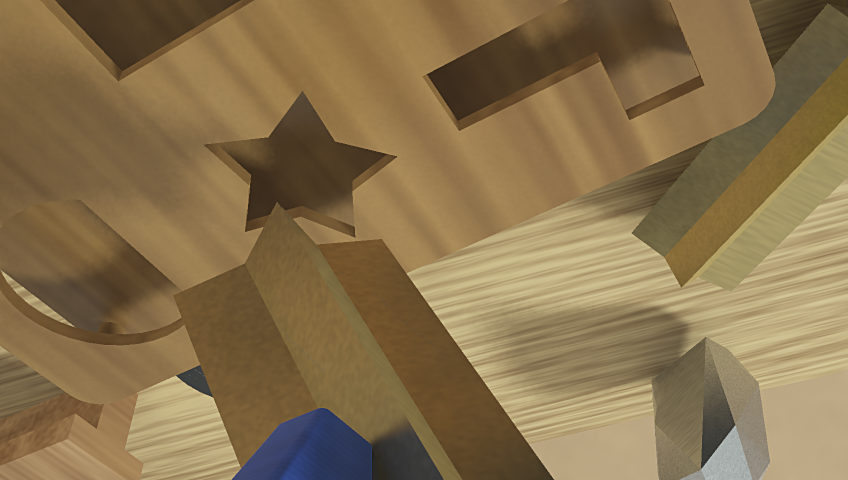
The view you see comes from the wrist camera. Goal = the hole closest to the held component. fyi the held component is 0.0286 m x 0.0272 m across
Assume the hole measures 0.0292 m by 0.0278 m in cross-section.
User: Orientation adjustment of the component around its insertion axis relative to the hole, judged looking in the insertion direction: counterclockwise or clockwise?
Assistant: clockwise
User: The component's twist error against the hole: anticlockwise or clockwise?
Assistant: The twist error is anticlockwise.
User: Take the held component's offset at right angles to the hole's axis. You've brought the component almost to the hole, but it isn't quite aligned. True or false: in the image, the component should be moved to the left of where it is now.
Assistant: False
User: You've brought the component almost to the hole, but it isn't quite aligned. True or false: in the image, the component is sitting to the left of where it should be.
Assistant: True
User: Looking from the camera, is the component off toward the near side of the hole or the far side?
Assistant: Far side
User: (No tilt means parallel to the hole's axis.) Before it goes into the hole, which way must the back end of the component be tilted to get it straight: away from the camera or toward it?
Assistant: The back end must be tilted 7.1° away from the camera.
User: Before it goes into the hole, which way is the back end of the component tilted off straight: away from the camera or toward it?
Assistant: The back end is tilted 7.1° toward the camera.
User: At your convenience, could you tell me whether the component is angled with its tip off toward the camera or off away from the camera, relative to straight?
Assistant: Away
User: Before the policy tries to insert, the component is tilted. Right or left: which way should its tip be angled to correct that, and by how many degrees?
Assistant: Right, 23.0 degrees
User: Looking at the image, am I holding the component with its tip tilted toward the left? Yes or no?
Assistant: Yes
